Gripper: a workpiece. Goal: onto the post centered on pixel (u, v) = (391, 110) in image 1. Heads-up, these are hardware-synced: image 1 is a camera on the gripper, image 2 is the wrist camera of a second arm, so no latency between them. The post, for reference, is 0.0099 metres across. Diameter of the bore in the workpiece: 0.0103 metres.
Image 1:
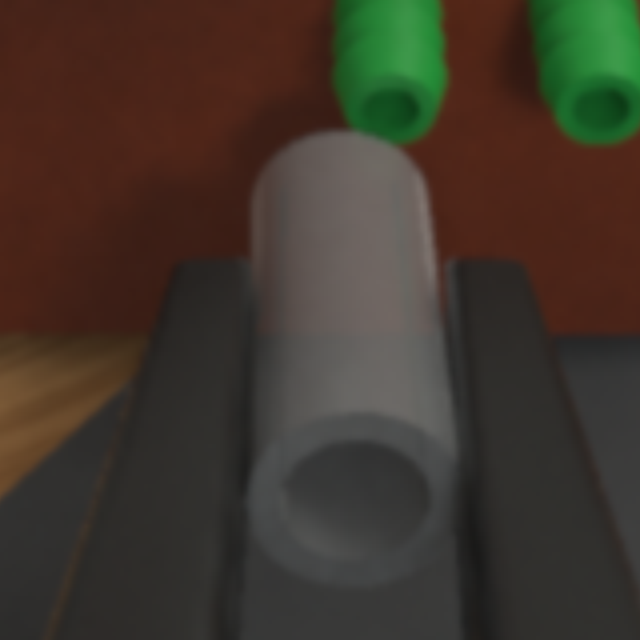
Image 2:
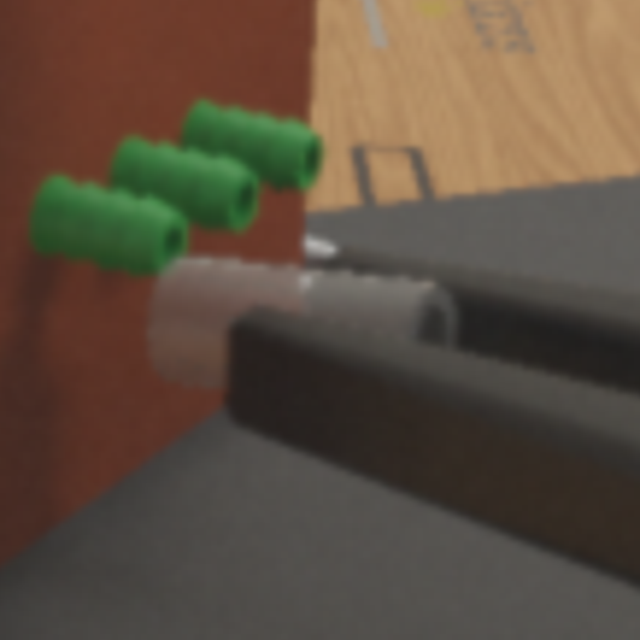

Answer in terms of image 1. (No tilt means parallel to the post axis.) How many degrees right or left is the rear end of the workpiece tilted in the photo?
2° right.
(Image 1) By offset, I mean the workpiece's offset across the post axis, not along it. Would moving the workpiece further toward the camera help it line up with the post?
Yes
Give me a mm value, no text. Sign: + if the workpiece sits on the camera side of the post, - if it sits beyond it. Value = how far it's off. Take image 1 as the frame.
-7.1
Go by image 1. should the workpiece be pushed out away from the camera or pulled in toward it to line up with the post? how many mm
pulled in toward the camera, 7.1 mm
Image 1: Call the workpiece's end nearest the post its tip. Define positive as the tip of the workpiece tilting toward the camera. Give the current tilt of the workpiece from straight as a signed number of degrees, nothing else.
-7
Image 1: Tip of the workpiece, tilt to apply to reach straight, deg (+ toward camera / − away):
7°
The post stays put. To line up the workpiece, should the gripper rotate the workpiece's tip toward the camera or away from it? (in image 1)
Rotate the tip 7° toward the camera.
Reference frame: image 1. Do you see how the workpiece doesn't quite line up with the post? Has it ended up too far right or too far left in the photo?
It's ended up too far left.
